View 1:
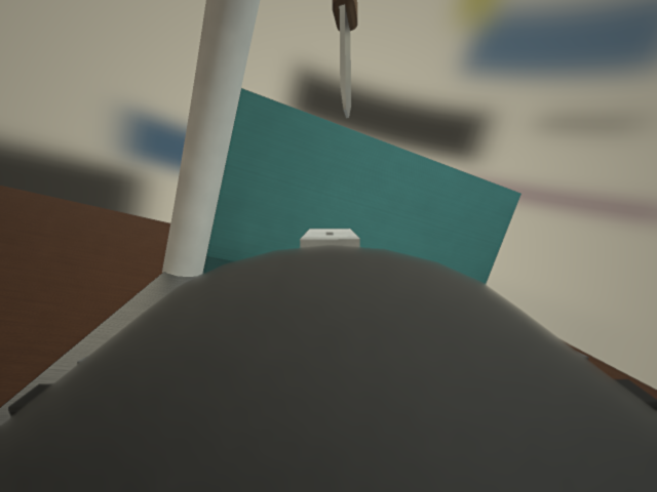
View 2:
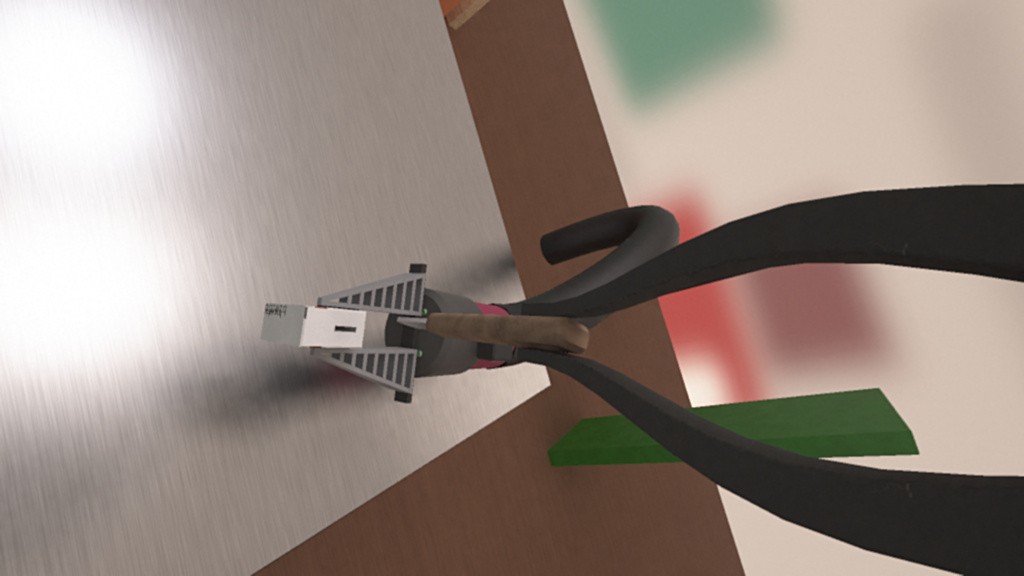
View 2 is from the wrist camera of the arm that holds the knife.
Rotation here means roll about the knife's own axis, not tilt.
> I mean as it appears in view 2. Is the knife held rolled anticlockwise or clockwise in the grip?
clockwise

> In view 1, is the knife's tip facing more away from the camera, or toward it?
toward

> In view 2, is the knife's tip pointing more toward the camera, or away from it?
away

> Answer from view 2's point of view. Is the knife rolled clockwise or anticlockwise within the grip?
clockwise
